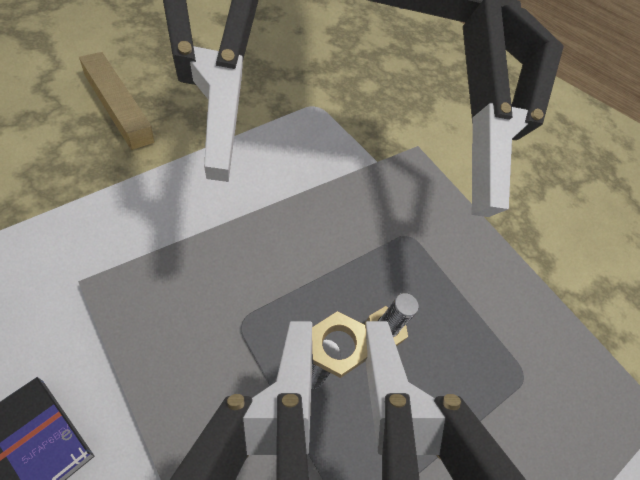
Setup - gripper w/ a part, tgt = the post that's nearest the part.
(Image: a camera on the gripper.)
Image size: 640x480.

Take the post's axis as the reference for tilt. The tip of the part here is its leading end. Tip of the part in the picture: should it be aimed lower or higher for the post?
lower

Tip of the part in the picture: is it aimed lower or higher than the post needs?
higher

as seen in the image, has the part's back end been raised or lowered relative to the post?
it's been lowered.

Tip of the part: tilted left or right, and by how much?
Right by 10.4°

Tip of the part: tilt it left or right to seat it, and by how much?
Left by 10.4°

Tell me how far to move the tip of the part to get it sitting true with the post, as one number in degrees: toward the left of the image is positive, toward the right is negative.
10.4°

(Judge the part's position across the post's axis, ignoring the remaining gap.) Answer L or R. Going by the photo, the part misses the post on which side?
R

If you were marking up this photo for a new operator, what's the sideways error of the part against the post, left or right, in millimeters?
Right, 1 mm

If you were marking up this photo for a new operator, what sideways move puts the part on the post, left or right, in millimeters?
Left, 1 mm

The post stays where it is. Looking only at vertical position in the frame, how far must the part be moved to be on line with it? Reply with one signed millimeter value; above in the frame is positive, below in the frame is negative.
+4 mm

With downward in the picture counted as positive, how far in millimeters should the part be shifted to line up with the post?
-4 mm
